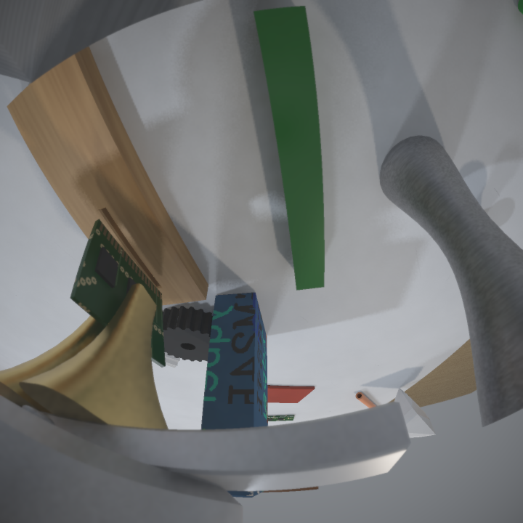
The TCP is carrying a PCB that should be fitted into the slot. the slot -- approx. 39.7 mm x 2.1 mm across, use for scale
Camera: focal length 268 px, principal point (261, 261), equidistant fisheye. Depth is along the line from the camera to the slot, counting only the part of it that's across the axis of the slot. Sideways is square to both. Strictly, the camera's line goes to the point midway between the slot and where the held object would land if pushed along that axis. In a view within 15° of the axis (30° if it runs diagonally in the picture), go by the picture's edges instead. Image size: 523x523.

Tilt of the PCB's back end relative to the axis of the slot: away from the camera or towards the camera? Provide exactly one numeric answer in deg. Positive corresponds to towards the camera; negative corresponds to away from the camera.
11
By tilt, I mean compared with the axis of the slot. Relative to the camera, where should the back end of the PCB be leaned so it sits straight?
Away from the camera
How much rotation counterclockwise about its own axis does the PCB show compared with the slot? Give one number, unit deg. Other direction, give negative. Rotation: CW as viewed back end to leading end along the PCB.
3
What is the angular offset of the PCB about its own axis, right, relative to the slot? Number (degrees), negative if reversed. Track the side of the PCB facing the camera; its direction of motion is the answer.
-3
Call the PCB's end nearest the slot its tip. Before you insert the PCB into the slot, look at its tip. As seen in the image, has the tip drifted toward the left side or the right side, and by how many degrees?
The left side, 11 degrees
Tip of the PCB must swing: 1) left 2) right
2
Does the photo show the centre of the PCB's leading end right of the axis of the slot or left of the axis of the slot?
right
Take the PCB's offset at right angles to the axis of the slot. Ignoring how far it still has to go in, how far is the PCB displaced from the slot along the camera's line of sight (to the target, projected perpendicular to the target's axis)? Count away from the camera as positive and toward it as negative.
-1.0 mm
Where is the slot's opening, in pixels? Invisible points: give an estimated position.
(132, 252)
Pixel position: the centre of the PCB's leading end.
(131, 261)
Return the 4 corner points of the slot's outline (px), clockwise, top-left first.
(100, 210), (104, 208), (160, 287), (156, 287)
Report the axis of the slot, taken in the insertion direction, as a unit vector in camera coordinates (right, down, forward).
[0.00, -0.71, 0.70]
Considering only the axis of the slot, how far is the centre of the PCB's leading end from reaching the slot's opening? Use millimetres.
4.5 mm
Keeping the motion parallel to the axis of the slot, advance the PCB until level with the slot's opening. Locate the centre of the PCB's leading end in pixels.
(135, 252)
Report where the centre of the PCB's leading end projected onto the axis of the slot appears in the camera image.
(128, 261)
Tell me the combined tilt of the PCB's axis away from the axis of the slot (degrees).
16°
